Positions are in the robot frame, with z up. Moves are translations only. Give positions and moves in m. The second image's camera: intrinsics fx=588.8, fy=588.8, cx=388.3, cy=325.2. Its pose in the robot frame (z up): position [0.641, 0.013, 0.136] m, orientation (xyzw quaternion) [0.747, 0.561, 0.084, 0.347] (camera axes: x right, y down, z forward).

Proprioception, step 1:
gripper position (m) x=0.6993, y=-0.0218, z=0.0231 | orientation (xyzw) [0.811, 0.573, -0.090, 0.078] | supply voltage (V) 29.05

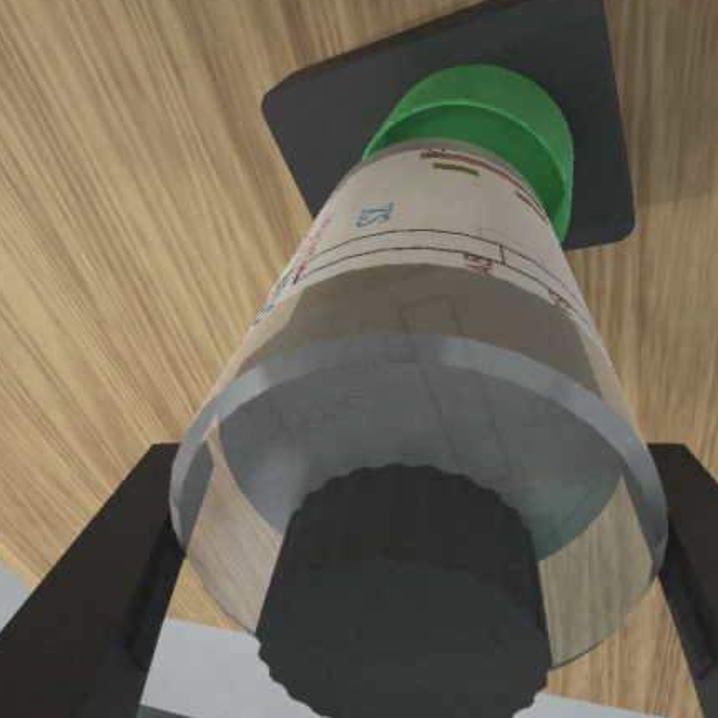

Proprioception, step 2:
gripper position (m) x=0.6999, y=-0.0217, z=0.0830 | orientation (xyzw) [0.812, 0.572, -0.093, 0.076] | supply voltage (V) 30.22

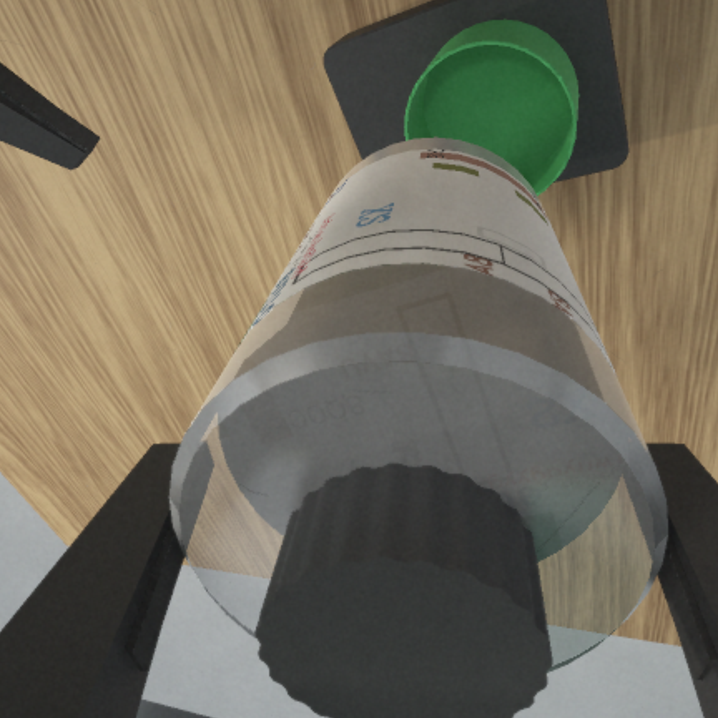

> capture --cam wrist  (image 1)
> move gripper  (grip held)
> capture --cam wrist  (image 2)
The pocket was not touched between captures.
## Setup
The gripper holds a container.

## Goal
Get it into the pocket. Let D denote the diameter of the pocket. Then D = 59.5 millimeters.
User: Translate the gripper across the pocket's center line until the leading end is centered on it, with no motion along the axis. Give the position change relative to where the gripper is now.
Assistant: x=0.0013, y=0.0019, z=0.0000
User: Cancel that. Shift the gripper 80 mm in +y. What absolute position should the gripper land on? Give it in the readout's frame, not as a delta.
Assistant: x=0.6999, y=0.0583, z=0.0830
